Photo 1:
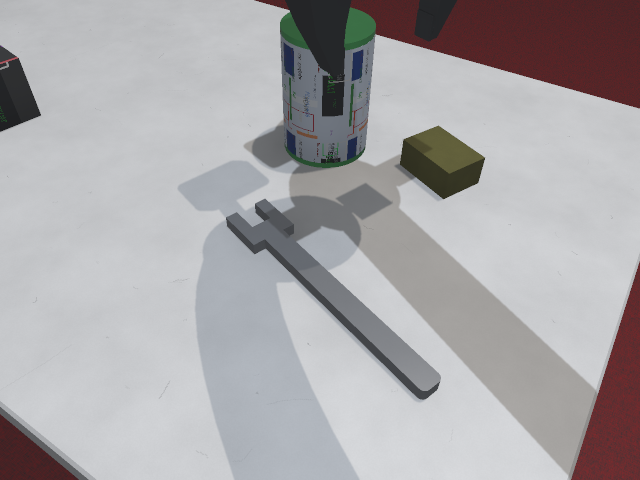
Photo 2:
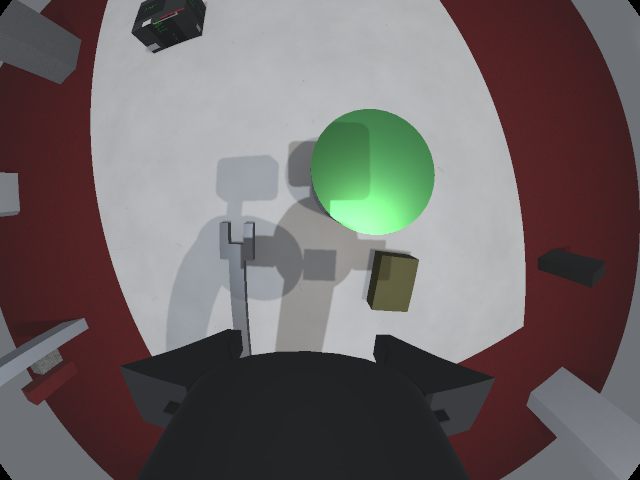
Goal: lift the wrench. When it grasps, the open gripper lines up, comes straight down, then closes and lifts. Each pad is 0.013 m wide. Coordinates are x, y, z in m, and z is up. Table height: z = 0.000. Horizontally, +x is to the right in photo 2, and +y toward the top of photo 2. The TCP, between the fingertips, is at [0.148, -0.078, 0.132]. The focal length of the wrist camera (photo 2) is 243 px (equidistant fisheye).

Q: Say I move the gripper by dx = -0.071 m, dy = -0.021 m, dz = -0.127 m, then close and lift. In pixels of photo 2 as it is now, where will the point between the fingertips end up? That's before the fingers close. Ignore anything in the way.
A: [243, 295]

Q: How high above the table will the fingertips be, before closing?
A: 0.005 m

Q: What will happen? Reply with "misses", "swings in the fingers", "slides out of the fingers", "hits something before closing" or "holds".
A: holds

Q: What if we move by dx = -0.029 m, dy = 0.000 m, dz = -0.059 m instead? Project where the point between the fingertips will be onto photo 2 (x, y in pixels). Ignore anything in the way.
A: [271, 302]

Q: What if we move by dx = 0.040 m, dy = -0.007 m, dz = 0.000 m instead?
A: [381, 351]

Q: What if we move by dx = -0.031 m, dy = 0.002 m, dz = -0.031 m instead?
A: [261, 315]

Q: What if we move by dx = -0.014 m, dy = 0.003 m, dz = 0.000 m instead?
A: [281, 339]

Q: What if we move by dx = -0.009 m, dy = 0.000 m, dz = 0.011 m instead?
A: [288, 356]

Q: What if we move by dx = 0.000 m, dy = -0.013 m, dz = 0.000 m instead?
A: [308, 364]

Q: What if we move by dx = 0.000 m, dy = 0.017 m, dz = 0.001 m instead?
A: [307, 317]

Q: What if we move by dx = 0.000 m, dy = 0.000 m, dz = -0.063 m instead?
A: [309, 300]
